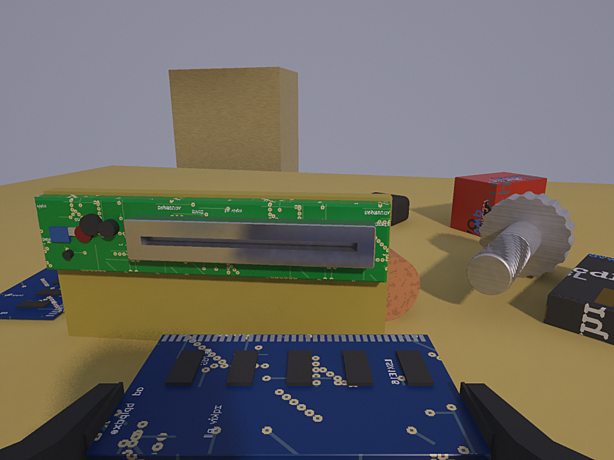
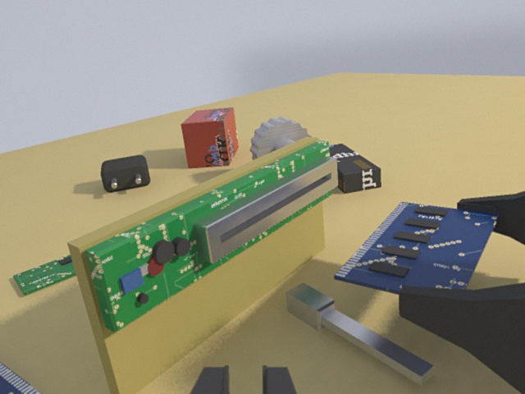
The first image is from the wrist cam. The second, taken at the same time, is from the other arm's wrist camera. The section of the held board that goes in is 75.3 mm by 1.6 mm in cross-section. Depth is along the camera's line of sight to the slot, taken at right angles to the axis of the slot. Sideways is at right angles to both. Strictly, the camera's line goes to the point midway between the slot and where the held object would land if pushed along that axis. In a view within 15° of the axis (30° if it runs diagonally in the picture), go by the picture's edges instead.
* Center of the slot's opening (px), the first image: [246, 243]
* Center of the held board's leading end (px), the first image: [295, 336]
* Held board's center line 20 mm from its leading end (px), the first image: [292, 379]
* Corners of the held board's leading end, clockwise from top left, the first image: [168, 334], [421, 334], [421, 339], [169, 339]
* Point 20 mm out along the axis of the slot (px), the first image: [230, 264]
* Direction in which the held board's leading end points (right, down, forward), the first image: [0.00, -0.27, 0.96]
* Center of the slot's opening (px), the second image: [283, 203]
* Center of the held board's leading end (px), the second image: [372, 235]
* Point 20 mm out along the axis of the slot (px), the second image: [322, 211]
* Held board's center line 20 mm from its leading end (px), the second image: [418, 243]
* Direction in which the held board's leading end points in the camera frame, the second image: [-0.82, -0.12, 0.56]
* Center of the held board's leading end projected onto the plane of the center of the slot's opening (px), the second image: [313, 221]
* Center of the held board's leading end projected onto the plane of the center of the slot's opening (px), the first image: [306, 292]
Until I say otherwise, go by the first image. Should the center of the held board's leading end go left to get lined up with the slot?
Yes
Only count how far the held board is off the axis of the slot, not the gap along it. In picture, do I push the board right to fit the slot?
No
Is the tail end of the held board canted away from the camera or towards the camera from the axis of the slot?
Towards
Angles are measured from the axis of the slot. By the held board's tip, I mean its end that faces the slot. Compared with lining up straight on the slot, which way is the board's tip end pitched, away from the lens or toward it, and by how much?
Away from the lens, 3°
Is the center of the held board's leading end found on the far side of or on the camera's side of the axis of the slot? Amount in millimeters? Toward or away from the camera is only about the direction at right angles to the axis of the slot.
7.1 mm to the far side
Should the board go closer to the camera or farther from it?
Closer
